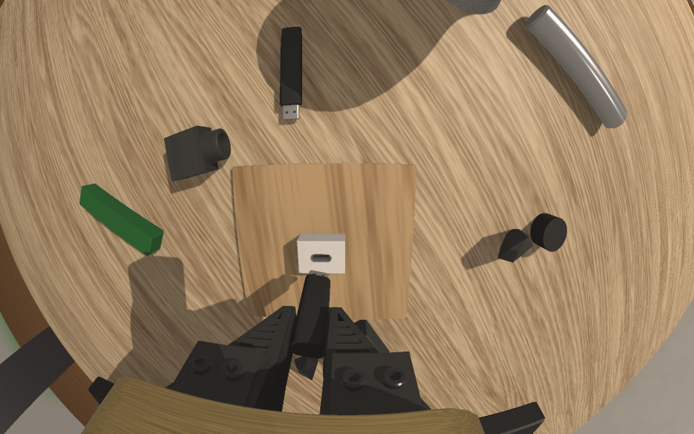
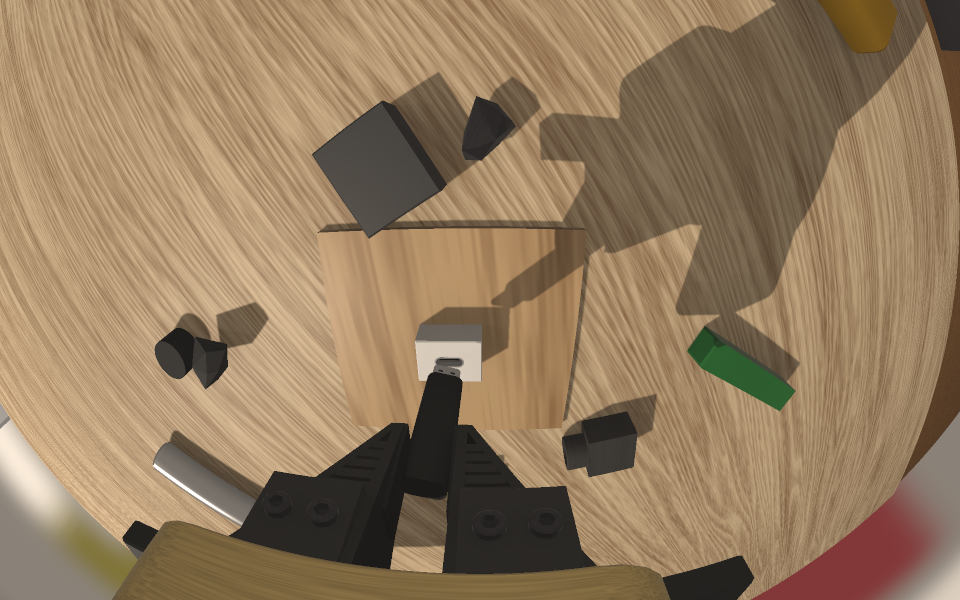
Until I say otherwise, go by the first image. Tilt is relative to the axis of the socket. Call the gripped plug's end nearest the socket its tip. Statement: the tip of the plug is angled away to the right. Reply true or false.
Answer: false

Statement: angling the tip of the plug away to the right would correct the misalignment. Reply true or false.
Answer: true

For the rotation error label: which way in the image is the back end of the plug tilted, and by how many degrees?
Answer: Right, 2°

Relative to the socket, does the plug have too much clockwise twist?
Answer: Yes.

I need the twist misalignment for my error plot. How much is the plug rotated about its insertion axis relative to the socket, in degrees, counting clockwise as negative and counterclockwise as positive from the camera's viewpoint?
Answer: -13°

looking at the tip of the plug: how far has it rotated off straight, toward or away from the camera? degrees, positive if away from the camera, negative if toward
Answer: -2°

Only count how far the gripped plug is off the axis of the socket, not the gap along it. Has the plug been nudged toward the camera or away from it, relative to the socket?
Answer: Away from it

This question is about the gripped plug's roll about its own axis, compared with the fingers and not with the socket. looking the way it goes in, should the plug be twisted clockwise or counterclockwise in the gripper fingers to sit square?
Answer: counterclockwise

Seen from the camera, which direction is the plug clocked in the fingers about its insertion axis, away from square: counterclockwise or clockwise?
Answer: clockwise
